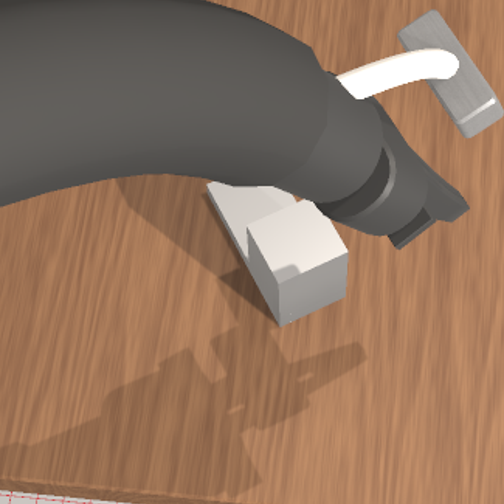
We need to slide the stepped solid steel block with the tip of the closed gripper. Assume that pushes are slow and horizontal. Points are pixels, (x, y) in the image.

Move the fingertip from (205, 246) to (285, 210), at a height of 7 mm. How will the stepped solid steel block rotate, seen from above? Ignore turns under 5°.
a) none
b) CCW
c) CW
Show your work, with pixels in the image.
In the image, it goes mostly right.
The center of mass is at (288, 250). Projected to the push's height, it's at (289, 264).
The push's line passes above the center of mass.
Pushing right, above the center of mass, turns it clockwise.
Answer: c
